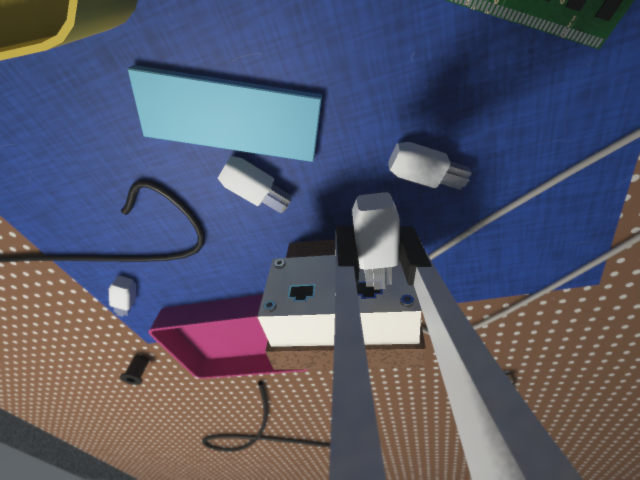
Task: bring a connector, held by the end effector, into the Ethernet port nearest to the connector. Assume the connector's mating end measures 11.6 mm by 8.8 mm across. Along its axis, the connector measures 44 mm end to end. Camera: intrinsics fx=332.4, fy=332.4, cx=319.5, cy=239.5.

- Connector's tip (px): x=378, y=280
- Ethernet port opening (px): x=368, y=288
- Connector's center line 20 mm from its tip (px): x=376, y=248
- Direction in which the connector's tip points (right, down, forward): [0.14, 0.76, 0.63]
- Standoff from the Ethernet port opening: 10 mm
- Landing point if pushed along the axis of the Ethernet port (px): x=379, y=295
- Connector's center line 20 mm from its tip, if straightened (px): x=376, y=249
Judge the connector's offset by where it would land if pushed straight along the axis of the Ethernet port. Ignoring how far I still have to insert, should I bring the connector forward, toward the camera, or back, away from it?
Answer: I should bring it back.
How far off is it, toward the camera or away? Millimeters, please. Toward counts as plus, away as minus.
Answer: +5 mm
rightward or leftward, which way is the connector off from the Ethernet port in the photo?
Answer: rightward
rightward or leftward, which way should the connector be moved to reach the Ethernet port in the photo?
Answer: leftward
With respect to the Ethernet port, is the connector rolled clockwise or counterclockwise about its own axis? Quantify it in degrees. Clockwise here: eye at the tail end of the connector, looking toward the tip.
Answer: 4° counterclockwise
